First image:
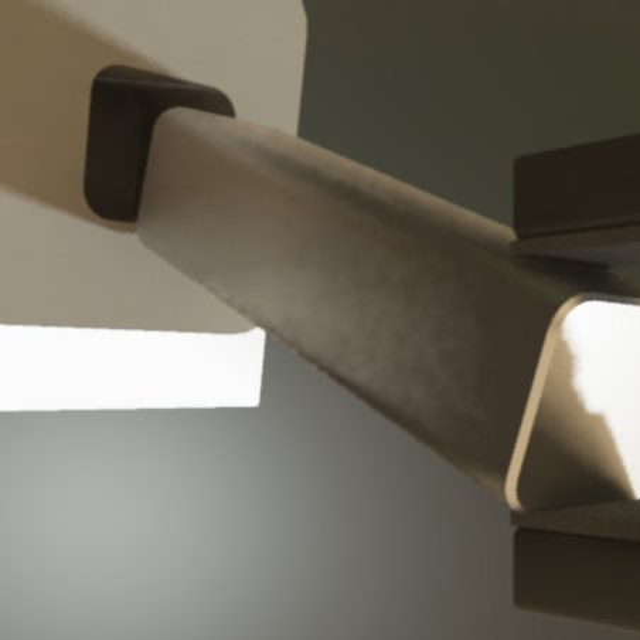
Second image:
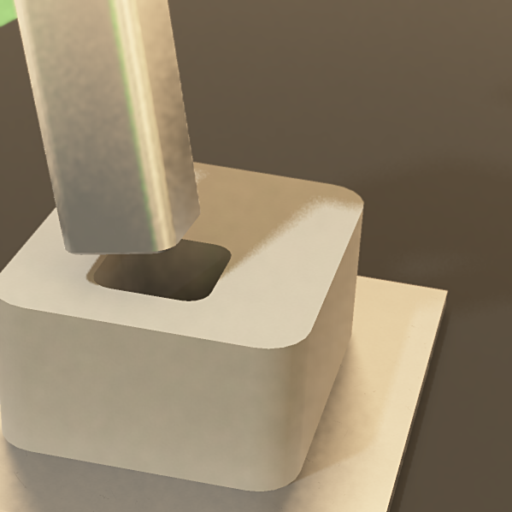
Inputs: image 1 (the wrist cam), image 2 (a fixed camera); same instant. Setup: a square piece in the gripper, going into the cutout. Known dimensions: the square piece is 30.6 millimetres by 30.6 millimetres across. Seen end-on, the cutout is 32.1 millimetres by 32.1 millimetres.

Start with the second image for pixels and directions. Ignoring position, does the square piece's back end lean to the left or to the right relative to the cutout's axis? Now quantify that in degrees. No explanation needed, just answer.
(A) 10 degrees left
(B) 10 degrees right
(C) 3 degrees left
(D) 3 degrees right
A
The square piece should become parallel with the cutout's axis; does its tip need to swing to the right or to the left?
Left
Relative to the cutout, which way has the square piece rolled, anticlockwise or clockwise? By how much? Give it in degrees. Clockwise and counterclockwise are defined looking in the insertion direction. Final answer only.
0 degrees
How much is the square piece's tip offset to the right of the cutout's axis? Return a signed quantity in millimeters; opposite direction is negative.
-8
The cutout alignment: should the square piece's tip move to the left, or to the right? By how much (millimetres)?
8 mm right
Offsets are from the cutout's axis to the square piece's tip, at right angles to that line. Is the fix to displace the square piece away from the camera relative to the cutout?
Yes
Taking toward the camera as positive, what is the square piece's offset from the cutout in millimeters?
4 mm
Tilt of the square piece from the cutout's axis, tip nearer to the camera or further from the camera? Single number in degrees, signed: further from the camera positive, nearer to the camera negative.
-8
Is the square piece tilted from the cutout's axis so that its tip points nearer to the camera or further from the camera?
Nearer
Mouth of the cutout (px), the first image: (163, 152)
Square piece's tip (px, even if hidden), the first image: (216, 188)
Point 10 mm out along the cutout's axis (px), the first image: (187, 153)
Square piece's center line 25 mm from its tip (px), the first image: (270, 218)
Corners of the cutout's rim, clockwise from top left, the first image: (93, 57), (238, 93), (225, 235), (80, 217)
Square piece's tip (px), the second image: (134, 232)
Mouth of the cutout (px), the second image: (163, 265)
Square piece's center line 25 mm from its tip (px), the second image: (118, 142)
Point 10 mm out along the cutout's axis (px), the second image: (164, 233)
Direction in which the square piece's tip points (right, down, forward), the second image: [0.09, 0.90, 0.42]
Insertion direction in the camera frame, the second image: [-0.10, 0.85, 0.51]
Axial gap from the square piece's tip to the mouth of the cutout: 12 mm
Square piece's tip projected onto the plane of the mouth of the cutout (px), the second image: (134, 272)
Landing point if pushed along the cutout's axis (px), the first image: (187, 185)
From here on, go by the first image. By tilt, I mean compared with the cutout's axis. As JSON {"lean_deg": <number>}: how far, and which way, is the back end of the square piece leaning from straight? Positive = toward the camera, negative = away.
{"lean_deg": 5}
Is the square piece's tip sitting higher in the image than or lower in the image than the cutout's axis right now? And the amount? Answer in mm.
7 mm lower
